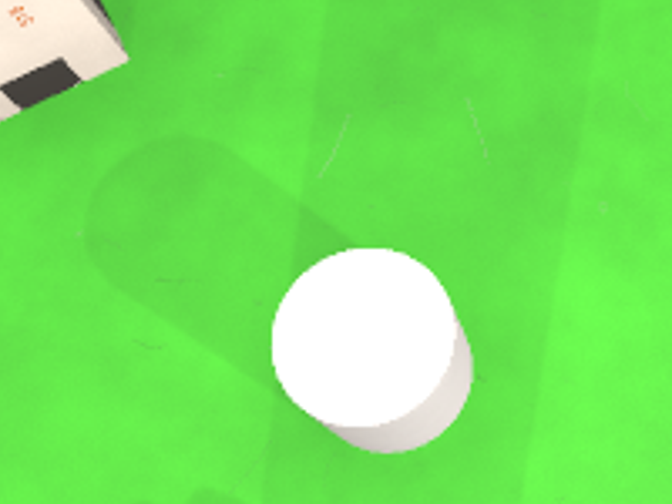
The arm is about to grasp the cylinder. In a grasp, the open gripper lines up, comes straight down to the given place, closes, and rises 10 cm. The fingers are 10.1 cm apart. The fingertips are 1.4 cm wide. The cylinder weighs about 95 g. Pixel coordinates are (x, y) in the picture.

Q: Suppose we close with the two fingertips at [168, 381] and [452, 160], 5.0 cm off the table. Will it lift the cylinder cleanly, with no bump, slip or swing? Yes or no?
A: No
